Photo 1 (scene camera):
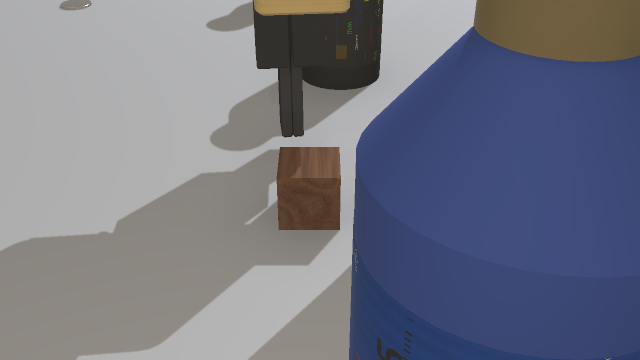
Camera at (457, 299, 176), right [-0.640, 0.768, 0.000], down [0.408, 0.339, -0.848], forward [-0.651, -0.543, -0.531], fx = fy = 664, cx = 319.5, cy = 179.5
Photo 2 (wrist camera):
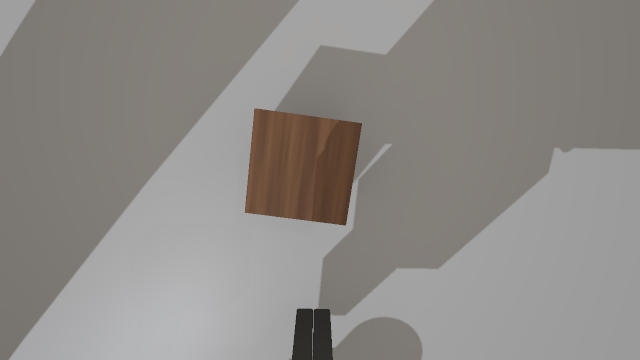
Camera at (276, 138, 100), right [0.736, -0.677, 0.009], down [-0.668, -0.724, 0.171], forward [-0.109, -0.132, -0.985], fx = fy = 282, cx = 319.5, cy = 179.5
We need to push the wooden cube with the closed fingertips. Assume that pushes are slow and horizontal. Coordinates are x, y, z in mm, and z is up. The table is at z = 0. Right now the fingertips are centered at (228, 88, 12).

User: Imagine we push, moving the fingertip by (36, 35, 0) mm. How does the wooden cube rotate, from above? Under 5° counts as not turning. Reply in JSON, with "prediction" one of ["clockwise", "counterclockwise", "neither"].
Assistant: {"prediction": "counterclockwise"}

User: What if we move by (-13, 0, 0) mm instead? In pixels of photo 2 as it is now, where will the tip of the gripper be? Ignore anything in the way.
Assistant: (284, 356)

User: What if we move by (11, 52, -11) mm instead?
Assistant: (235, 197)

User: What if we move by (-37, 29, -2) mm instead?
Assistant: (179, 340)
